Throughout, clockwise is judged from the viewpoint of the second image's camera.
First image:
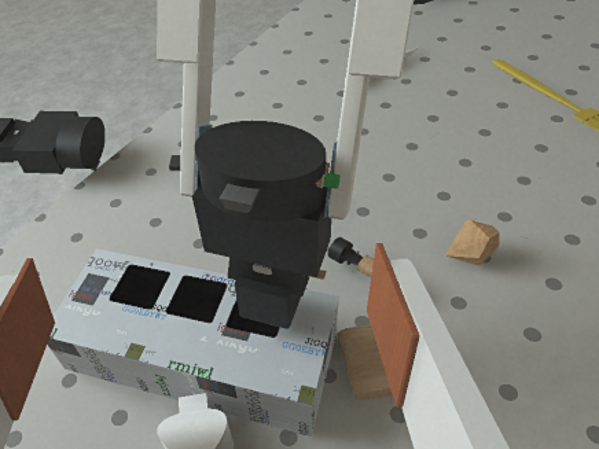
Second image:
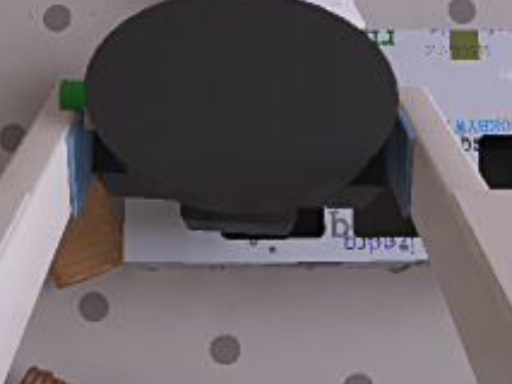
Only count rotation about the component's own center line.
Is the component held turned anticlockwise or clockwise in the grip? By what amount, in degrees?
3 deg clockwise
